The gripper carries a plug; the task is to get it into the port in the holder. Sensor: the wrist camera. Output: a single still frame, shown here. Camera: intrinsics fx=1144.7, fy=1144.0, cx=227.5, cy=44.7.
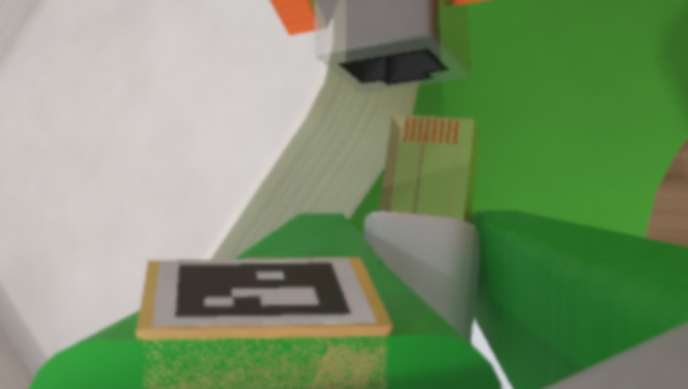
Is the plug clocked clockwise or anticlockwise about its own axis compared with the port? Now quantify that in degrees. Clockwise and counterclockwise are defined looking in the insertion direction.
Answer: 11 degrees clockwise

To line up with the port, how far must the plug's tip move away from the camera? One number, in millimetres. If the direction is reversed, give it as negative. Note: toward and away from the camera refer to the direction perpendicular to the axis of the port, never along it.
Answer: 2.7

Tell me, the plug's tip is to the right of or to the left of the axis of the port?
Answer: Right

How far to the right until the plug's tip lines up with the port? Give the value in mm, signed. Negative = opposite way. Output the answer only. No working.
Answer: -6.0

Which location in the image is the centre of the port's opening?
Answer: (393, 66)

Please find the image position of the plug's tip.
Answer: (436, 123)

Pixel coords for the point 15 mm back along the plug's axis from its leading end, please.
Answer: (424, 225)

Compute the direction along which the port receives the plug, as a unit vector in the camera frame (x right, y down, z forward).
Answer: [0.04, -0.92, 0.39]

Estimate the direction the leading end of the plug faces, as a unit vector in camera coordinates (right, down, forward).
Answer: [0.18, -0.92, 0.35]

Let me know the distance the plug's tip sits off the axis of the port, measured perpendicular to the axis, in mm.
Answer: 6.5
